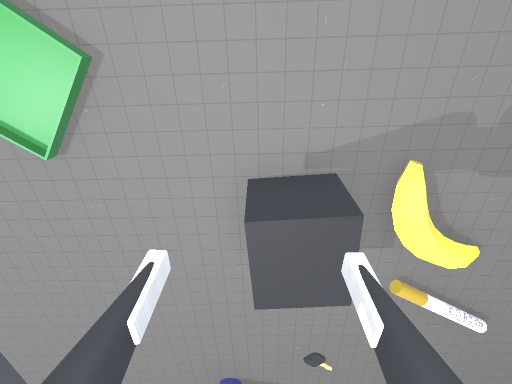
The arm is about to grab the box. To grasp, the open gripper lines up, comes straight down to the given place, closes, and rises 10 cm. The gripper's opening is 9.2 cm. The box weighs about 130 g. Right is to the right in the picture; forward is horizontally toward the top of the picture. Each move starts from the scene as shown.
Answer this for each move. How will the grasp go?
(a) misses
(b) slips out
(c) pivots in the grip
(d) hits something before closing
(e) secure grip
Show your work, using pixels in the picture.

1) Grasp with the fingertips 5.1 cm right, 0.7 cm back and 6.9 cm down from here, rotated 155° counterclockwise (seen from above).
Open fingertips: [269, 182] and [370, 226]
Their height above the table: 4.2 cm
Way in: clear.
The fingers overlap it by 2.8 cm from their tips.
They meet a corner or a slope.
That's too steep for friction to hold.
Answer: b

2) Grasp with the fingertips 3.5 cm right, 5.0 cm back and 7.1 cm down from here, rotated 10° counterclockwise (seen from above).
Open fingertips: [245, 253] and [350, 240]
Their height above the table: 4.0 cm
Way in: clear.
The fingers overlap it by 3.0 cm from their tips.
Width at the pads: 8.1 cm
Once gripped, the pads press on it about 5° from head-on.
Weight: about 130 g
Center of mass: [296, 238], 0.5 cm horizontally from the middle of where it's gripped
The pads can hold that.
Answer: e

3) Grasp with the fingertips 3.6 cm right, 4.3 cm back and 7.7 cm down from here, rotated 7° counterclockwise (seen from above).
Open fingertips: [246, 239] and [351, 231]
Their height above the table: 3.4 cm
Way in: clear.
The fingers overlap it by 3.6 cm from their tips.
Width at the pads: 8.0 cm
Once gripped, the pads press on it head-on.
Weight: about 130 g
Center of mass: [296, 238], 0.3 cm horizontally from the middle of where it's gripped
The pads can hold that.
Answer: e

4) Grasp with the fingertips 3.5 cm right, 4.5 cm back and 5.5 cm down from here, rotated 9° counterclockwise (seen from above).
Open fingertips: [244, 261] and [358, 248]
Their height above the table: 5.6 cm
Way in: clear.
The fingers overlap it by 1.4 cm from their tips.
Width at the pads: 8.1 cm
Once gripped, the pads press on it about 5° from head-on.
Weight: about 130 g
Center of mass: [296, 238], 0.1 cm horizontally from the middle of where it's gripped
The pads can hold that.
Answer: e

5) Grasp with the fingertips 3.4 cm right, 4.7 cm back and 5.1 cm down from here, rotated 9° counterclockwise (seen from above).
Open fingertips: [242, 266] and [358, 253]
Their height above the table: 6.0 cm
Way in: clear.
The fingers overlap it by 1.0 cm from their tips.
Width at the pads: 8.1 cm
Once gripped, the pads press on it about 5° from head-on.
Weight: about 130 g
Center of mass: [296, 238], 0.1 cm horizontally from the middle of where it's gripped
The pads can hold that.
Answer: e
